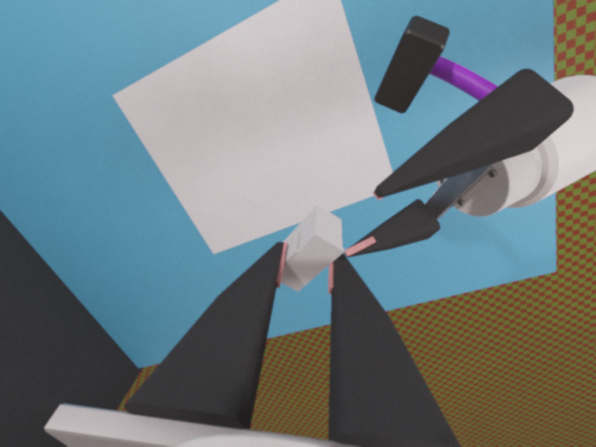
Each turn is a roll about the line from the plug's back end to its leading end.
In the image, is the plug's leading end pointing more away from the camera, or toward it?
away

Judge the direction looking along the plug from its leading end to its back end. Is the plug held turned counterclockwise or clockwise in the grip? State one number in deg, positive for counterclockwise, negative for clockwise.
31
